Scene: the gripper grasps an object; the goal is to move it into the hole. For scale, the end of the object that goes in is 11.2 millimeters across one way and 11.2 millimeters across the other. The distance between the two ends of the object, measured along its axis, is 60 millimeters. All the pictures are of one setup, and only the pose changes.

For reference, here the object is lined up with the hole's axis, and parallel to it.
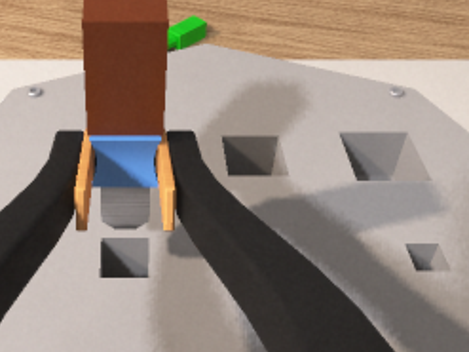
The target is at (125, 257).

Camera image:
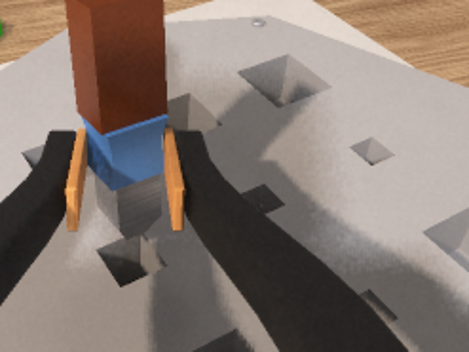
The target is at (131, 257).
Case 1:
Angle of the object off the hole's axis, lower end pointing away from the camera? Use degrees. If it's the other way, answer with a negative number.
-9.9
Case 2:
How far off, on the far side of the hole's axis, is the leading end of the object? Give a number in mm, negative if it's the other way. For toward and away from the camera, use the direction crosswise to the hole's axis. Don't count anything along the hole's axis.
4
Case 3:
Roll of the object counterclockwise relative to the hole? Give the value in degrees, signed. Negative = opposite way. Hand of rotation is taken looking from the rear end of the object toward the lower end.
0.3
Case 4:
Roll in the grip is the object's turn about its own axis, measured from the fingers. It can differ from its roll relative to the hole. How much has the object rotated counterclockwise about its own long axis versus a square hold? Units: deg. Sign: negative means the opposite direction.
28.8
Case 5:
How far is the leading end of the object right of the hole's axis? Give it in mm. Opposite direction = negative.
0
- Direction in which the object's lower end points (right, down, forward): [0.06, 0.87, 0.50]

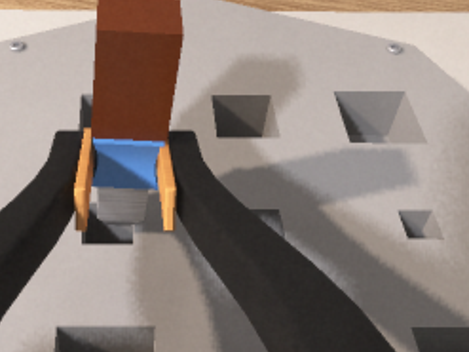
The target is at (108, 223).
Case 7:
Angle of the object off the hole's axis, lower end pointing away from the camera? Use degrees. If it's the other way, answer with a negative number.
-1.2
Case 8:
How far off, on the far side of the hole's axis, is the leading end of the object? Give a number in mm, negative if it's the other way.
0
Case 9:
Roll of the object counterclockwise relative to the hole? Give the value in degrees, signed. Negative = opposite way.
0.0
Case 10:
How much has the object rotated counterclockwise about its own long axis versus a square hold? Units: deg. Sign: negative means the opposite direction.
0.0
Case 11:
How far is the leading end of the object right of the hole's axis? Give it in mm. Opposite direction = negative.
3
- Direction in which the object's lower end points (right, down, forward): [-0.07, 0.73, 0.68]

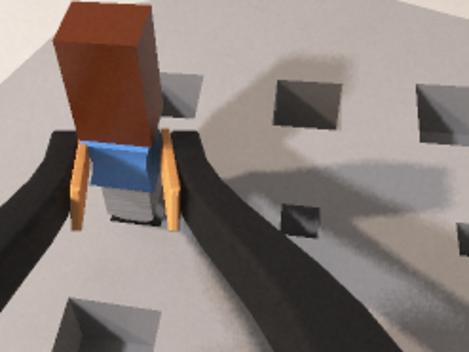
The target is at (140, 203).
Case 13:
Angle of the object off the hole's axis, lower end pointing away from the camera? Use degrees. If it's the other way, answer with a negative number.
0.0
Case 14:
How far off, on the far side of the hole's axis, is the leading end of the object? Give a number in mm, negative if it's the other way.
-3
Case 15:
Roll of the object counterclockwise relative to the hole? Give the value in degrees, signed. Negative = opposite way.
-1.1
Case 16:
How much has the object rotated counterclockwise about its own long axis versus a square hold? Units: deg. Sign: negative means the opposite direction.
-14.2
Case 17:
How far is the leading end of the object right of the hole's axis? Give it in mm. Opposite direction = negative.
-1
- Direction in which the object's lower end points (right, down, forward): [0.13, 0.68, 0.72]

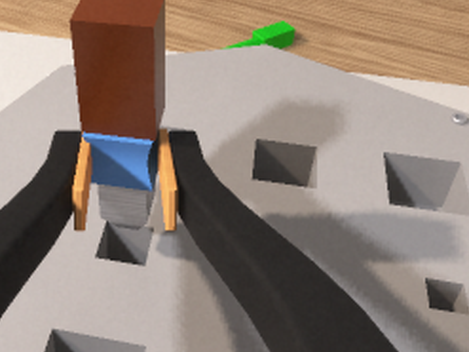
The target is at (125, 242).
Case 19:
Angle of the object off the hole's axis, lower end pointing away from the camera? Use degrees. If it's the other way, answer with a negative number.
0.6
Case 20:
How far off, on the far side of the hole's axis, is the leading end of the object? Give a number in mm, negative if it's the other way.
-1
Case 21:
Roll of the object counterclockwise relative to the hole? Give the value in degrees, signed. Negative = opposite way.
-0.4
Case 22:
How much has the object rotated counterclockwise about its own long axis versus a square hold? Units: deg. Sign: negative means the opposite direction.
-12.6
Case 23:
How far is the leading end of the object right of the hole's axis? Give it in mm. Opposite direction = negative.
1
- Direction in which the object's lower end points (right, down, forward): [0.04, 0.77, 0.64]

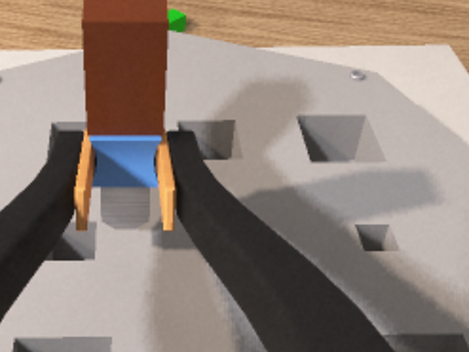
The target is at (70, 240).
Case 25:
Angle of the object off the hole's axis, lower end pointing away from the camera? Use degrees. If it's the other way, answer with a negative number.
0.3
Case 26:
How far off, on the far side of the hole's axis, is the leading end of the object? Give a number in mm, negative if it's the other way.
-3
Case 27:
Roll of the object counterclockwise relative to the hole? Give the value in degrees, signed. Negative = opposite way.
0.0
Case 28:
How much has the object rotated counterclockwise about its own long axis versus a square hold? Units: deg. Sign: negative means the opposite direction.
0.0
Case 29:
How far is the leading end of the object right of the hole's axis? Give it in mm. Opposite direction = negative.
14
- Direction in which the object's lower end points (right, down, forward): [0.00, 0.78, 0.63]

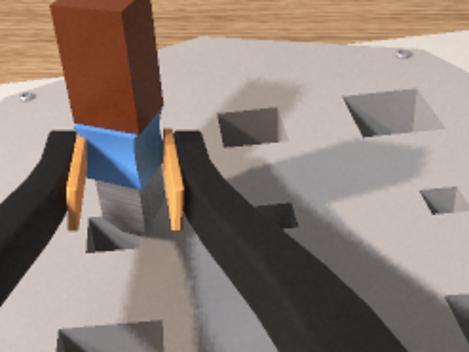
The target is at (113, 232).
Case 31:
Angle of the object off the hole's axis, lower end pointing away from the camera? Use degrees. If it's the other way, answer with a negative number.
0.0
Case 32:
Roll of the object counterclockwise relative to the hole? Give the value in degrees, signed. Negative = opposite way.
-27.5
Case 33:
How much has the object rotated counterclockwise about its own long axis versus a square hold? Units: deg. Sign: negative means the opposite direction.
-28.0
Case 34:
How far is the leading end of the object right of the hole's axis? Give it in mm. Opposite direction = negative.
6
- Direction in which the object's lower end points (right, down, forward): [0.13, 0.84, 0.53]

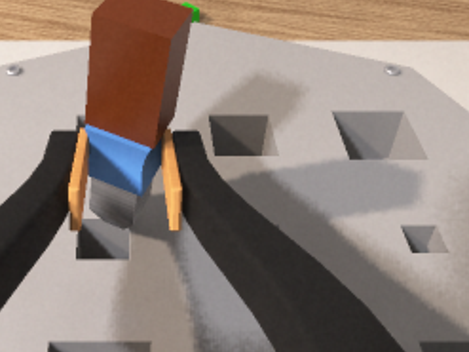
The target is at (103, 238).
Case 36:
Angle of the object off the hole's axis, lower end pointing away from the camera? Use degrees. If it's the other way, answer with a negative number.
2.4
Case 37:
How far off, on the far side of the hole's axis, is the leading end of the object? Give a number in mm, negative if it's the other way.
5
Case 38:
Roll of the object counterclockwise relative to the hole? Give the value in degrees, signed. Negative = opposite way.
-24.1
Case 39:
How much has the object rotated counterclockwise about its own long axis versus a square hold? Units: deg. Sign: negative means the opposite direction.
-24.2
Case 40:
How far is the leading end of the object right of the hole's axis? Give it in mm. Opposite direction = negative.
4
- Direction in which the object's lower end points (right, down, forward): [-0.09, 0.75, 0.66]
